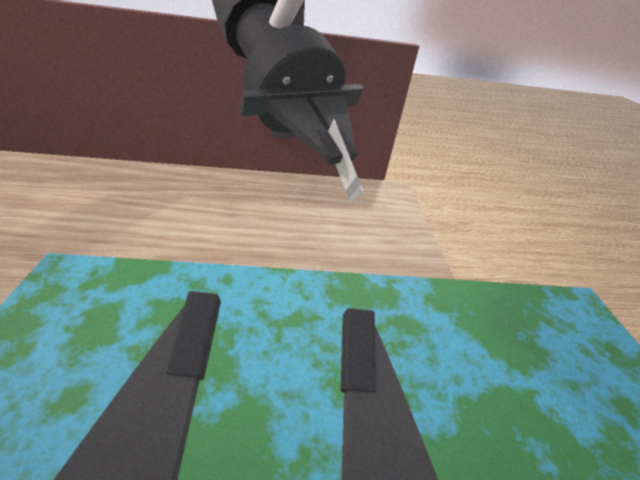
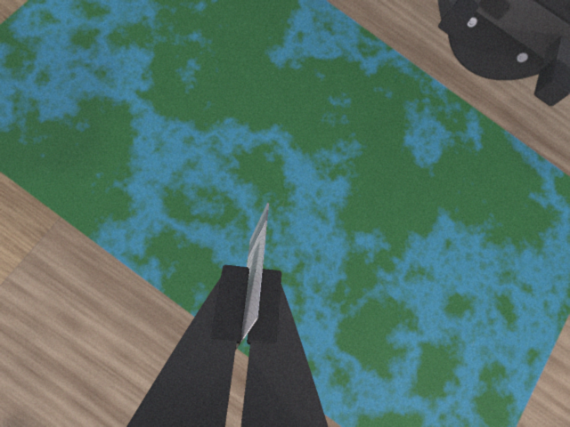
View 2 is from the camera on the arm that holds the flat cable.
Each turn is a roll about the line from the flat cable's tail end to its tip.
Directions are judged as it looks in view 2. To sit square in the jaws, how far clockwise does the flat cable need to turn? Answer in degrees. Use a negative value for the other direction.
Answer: -13
